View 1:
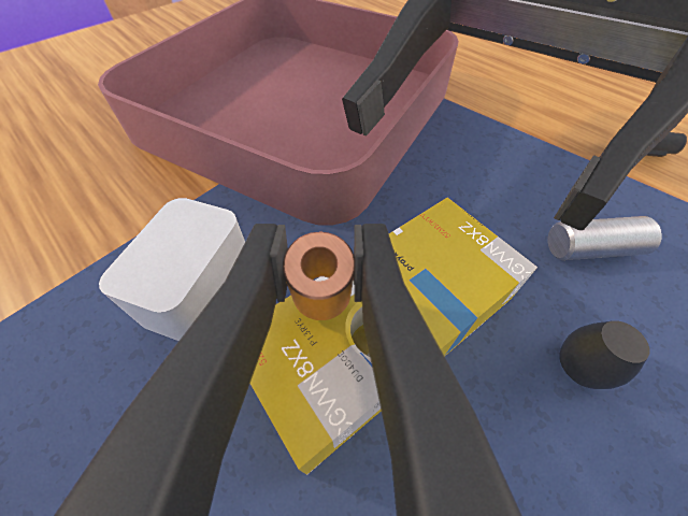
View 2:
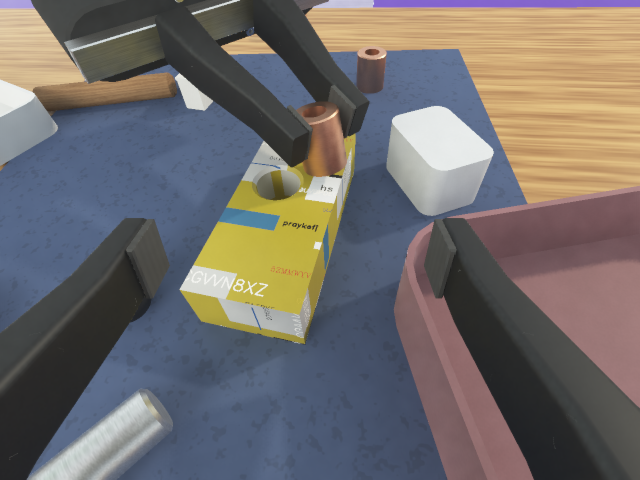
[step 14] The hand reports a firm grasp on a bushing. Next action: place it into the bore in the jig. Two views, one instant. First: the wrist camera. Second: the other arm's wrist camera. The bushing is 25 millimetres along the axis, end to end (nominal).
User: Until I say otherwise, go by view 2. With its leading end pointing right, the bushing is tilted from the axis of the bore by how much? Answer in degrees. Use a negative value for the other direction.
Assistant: 7.6

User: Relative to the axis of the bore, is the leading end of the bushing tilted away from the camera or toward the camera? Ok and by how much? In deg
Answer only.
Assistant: 8.4 degrees toward

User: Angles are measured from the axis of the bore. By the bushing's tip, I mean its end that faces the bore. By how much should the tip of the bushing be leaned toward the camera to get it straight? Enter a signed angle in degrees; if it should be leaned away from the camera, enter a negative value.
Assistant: -8.4°

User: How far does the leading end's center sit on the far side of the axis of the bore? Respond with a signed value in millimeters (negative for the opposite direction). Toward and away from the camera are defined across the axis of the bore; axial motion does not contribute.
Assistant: 2.1

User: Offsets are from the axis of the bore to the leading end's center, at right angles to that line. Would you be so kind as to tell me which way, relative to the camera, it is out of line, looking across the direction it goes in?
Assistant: Away from the camera

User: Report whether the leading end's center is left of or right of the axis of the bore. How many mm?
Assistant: 22.5 mm right

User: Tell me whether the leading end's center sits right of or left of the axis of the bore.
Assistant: right
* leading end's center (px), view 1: (321, 291)
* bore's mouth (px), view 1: (381, 327)
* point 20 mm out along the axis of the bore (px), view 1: (387, 299)
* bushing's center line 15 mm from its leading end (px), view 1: (320, 275)
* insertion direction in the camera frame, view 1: [0.00, 0.59, 0.80]
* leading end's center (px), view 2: (325, 164)
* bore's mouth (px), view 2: (277, 181)
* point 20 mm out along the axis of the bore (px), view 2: (271, 145)
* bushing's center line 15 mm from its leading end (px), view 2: (318, 133)
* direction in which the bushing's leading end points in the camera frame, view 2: [0.19, 0.71, 0.68]
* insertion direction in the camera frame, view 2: [0.04, 0.63, 0.78]
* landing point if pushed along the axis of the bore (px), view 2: (325, 173)
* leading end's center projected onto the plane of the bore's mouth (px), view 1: (322, 299)

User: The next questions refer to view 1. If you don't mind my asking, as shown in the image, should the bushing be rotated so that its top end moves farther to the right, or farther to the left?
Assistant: Its top end should move 2.3° farther to the left.

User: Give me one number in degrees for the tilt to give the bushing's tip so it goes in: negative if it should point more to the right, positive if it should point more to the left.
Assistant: -2.3°
